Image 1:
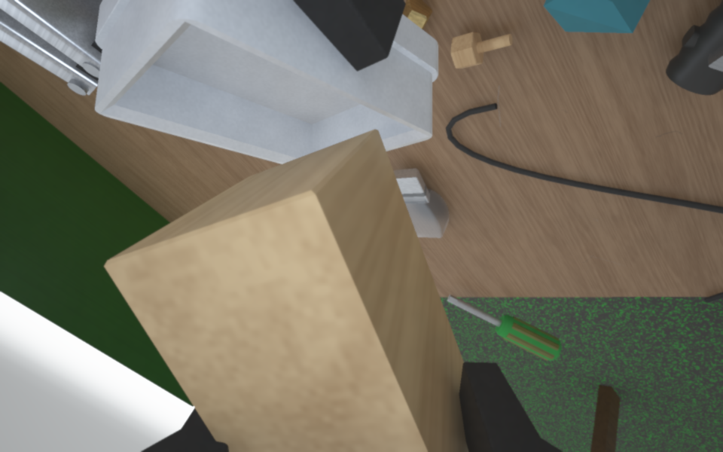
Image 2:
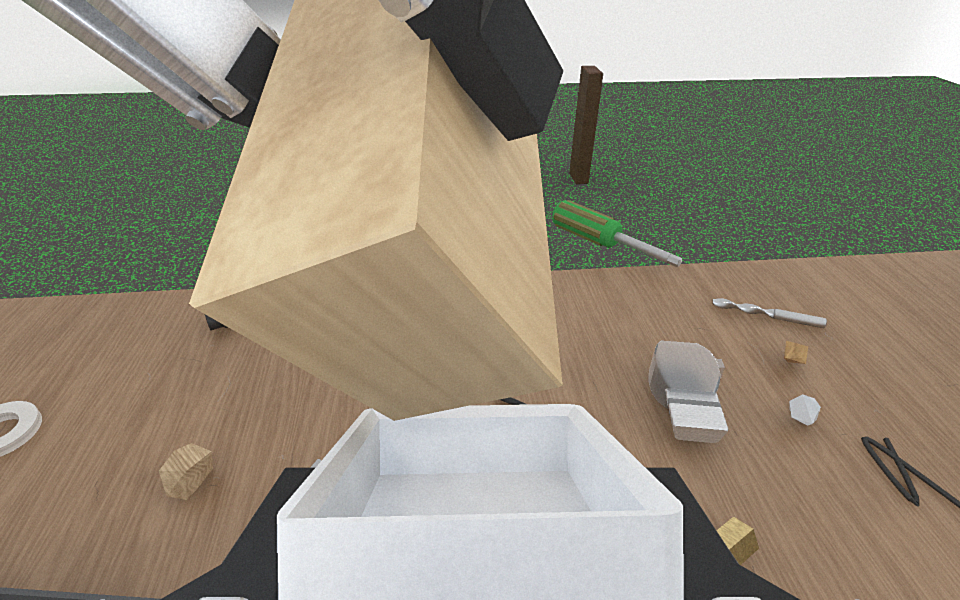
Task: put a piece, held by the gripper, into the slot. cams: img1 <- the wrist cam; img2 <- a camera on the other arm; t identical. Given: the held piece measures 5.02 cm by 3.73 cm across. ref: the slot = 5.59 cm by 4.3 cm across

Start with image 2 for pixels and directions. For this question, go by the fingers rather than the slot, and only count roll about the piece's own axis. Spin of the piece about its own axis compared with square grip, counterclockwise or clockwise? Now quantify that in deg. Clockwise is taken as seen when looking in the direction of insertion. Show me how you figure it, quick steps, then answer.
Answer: Across its leading end, its midline runs from (313, 375) to (503, 326)
Square in the fingers, that would run from (328, 382) to (491, 316)
So it's rolled about 11° counterclockwise
Answer: 11° counterclockwise

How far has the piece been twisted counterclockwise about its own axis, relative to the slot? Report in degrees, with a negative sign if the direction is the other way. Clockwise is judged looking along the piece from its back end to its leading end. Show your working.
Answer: Across its leading end, its midline runs from (313, 375) to (503, 326)
Matched to the slot, that would run from (288, 352) to (513, 353)
So it's rolled about 28° clockwise
Answer: -28

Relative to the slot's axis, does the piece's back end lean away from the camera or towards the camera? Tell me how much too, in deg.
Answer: 34° away

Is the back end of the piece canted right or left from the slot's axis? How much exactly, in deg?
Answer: 2° right

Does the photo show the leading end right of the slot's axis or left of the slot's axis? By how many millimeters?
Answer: 12.5 mm left

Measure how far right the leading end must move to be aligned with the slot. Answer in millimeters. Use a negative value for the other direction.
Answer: +12.5

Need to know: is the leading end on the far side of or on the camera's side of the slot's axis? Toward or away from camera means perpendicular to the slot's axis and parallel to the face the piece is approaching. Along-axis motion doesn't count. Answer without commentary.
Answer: camera's side

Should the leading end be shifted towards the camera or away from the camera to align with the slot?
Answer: away

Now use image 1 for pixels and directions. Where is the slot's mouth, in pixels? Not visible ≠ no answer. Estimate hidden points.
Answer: (272, 125)

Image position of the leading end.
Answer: (269, 180)

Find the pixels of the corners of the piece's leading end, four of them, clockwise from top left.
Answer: (107, 260), (249, 176), (374, 129), (311, 190)

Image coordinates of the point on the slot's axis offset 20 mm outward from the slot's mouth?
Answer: (267, 208)

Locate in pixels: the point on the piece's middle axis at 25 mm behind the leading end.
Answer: (319, 288)

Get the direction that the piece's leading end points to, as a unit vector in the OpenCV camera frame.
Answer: [-0.36, -0.89, -0.29]

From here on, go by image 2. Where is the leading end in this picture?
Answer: (401, 353)

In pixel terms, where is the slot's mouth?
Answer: (476, 443)

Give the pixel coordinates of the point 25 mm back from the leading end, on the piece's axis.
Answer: (410, 234)

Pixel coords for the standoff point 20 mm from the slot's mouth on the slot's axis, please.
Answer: (475, 330)

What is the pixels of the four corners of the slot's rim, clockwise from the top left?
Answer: (379, 410), (567, 407), (653, 503), (307, 511)

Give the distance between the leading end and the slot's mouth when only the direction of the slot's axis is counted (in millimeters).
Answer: 17.0

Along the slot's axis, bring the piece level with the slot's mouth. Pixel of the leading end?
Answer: (402, 458)

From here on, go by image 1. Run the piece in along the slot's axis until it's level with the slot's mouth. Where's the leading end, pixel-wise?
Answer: (274, 98)

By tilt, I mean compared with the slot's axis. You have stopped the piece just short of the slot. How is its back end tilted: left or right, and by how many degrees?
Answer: Right, 28°

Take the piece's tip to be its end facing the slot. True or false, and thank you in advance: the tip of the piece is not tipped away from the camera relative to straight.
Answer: True

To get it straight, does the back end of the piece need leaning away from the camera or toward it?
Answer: Toward the camera
